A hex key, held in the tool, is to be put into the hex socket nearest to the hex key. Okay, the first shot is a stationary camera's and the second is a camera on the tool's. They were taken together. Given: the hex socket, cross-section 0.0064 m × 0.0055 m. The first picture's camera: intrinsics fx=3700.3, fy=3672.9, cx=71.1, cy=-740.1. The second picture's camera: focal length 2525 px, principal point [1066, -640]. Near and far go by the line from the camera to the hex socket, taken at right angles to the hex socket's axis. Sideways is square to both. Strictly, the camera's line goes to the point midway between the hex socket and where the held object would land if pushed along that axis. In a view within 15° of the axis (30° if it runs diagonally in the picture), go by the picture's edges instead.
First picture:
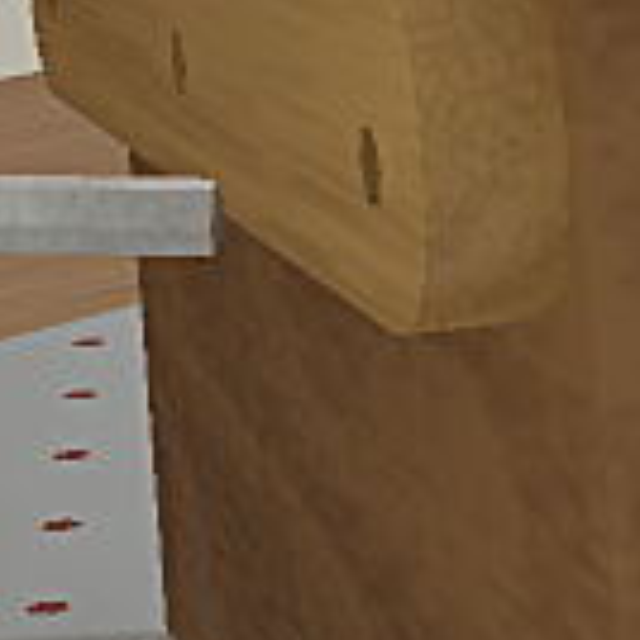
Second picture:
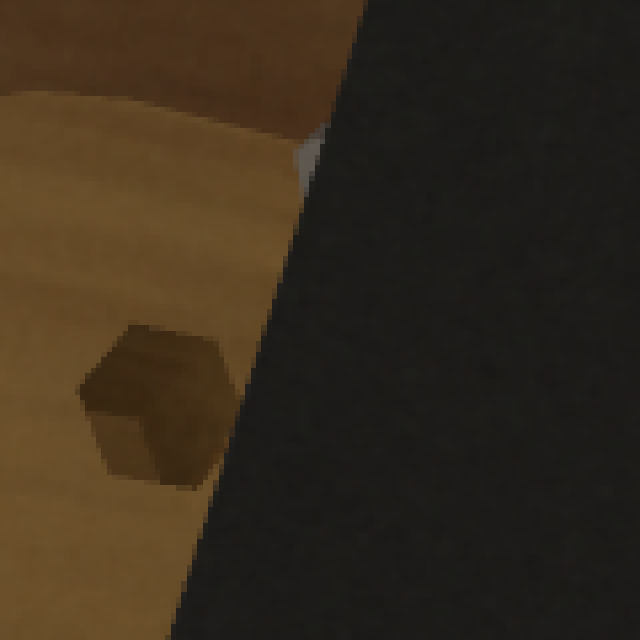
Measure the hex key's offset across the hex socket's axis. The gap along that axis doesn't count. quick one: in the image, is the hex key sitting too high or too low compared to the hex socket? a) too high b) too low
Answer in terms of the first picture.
b
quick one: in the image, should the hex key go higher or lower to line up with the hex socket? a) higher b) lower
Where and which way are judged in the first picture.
a
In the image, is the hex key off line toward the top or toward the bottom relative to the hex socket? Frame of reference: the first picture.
Toward the bottom
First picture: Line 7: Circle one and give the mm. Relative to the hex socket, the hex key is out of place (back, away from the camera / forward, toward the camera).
Back, away from the camera, 1.6 mm
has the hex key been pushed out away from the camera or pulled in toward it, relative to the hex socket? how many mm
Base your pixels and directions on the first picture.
pushed out away from the camera, 1.6 mm
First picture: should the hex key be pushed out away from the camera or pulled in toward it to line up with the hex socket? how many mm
pulled in toward the camera, 1.6 mm
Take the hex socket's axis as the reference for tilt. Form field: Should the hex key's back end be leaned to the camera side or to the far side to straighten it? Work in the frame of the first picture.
The back end should be leaned 16° to the camera side.
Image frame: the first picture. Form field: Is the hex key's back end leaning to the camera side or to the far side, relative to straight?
The back end leans 16° to the far side.
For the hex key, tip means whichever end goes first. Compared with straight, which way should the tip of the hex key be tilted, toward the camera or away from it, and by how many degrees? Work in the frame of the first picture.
Away from the camera, 16°
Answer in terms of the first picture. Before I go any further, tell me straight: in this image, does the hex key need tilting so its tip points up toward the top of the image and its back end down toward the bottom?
Yes
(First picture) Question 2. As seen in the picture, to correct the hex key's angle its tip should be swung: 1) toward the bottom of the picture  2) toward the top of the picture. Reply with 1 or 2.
2
